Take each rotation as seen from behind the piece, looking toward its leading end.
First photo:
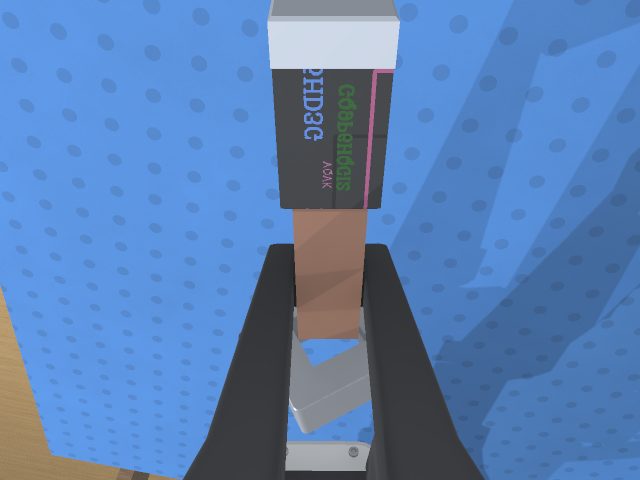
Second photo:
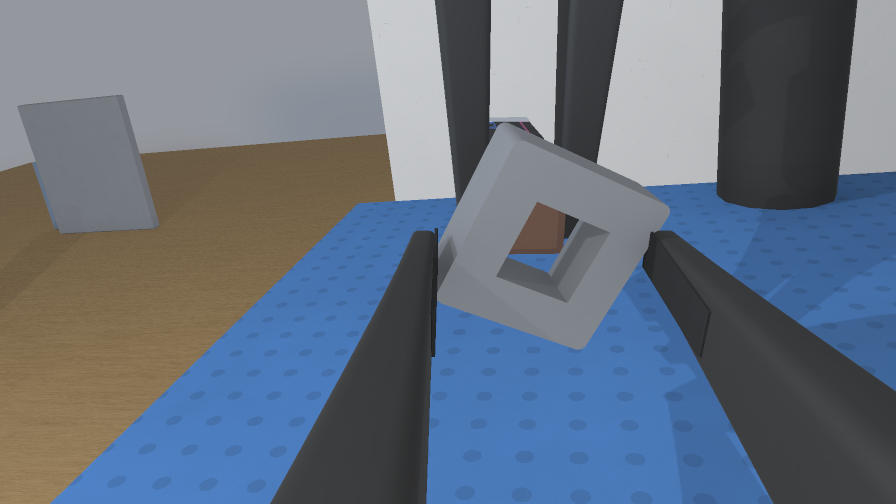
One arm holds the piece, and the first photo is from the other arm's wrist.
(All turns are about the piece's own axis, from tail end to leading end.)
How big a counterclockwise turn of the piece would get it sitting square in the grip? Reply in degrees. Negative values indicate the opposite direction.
26

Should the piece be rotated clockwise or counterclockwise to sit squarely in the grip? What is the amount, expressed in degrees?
counterclockwise, 26 deg
